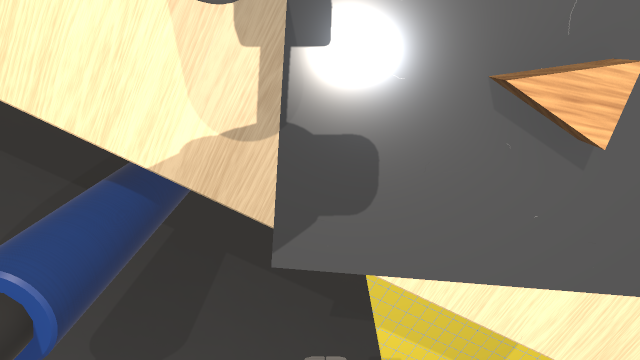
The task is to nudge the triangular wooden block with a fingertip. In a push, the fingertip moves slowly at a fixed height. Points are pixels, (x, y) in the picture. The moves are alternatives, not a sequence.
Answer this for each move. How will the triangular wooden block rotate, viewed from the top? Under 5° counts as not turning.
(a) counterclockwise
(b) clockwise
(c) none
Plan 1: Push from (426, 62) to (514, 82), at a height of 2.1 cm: c
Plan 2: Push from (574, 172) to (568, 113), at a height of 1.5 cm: a
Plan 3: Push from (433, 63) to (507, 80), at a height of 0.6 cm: c
